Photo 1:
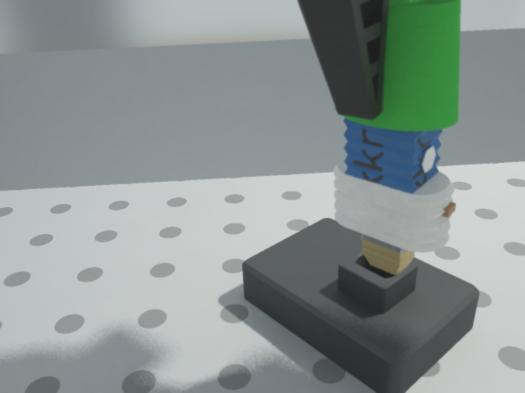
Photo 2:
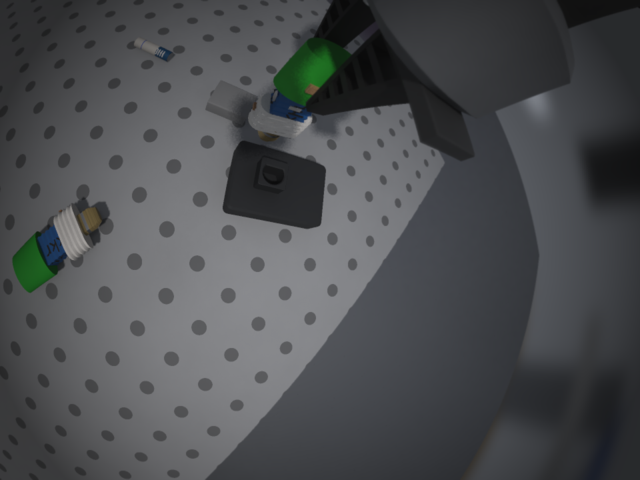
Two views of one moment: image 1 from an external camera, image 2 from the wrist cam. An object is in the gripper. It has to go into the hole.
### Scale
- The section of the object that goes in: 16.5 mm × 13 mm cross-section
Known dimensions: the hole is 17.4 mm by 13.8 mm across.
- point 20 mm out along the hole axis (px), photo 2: (285, 164)
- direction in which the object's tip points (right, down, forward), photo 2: [-0.55, 0.13, 0.83]
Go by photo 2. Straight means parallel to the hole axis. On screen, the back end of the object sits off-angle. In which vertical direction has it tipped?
Up
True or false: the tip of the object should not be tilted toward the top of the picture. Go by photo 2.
False
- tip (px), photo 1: (387, 264)
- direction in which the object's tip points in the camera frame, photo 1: [0.09, 0.86, 0.50]
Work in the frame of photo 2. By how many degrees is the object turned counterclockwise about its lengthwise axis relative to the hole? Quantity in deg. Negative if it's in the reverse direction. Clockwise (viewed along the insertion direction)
6
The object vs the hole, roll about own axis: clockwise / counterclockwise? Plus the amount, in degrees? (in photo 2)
6° counterclockwise
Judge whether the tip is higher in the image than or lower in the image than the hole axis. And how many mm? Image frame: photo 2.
21.1 mm higher
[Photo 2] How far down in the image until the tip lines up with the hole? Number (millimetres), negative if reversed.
21.1
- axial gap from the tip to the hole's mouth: 17.7 mm
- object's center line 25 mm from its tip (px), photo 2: (280, 115)
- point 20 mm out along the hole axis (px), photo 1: (381, 219)
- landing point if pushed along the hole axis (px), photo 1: (383, 307)
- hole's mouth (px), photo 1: (378, 263)
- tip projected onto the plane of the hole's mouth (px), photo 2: (257, 144)
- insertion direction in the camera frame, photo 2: [-0.54, 0.06, 0.84]
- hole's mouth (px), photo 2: (274, 173)
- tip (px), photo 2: (265, 134)
